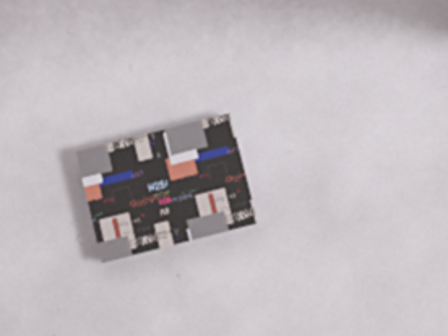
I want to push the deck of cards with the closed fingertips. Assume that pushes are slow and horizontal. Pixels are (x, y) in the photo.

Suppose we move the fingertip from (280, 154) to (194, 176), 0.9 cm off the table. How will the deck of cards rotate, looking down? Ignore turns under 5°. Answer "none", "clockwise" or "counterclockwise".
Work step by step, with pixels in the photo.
In the photo, it goes mostly left.
The center of mass is at (167, 187).
The push's line passes through the center of mass.
Pushing left, through the center of mass, slides it with almost no turn.
Answer: none
